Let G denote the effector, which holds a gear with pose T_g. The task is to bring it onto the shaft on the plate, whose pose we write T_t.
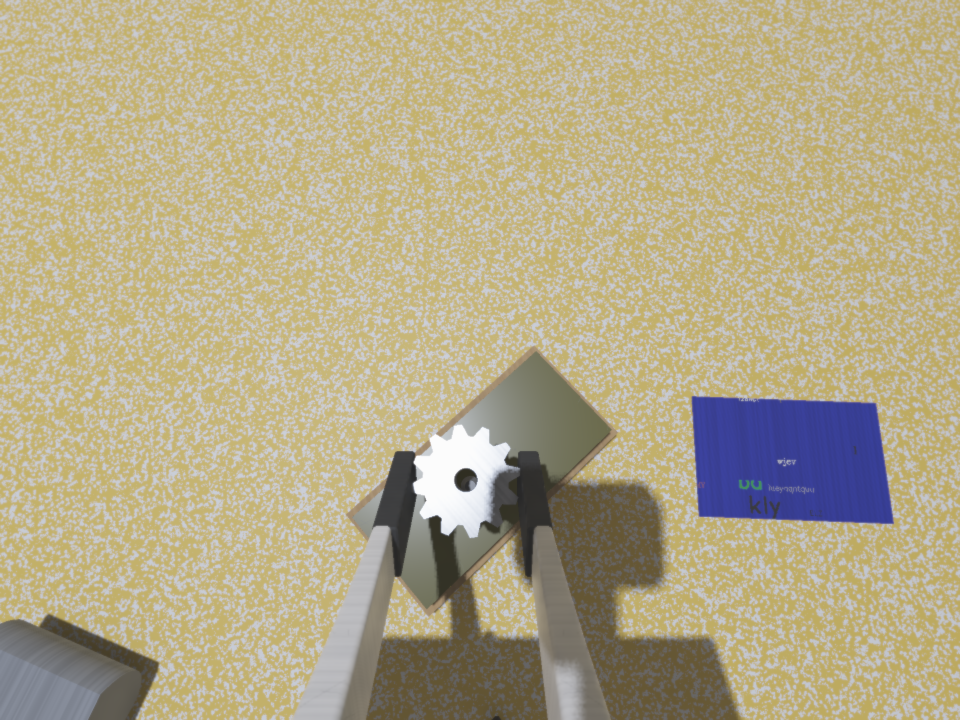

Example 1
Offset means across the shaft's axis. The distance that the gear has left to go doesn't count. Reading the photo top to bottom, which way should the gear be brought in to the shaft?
Toward the bottom
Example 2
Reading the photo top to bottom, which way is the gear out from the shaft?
Toward the top
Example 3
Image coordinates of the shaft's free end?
[470, 486]
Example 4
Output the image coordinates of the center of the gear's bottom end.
[467, 479]
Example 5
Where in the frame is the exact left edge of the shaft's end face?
[465, 486]
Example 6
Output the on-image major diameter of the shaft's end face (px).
11 px
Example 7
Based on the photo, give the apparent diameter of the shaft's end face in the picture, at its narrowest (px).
11 px
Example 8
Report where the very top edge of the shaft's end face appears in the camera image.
[470, 480]
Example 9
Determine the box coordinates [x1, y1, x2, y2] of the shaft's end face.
[465, 480, 475, 491]
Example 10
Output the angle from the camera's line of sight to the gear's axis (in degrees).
2 degrees
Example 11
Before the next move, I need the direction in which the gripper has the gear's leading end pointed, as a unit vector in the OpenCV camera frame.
[0.00, 0.23, 0.97]
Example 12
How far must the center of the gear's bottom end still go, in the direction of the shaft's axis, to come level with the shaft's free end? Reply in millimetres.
Unclear from nearly end-on: about 5 to 25 mm. A look from the side would settle it.
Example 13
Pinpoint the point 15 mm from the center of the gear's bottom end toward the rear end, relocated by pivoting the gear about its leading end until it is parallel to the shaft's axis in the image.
[465, 479]
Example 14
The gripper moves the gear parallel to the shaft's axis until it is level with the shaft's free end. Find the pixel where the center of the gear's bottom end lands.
[468, 479]
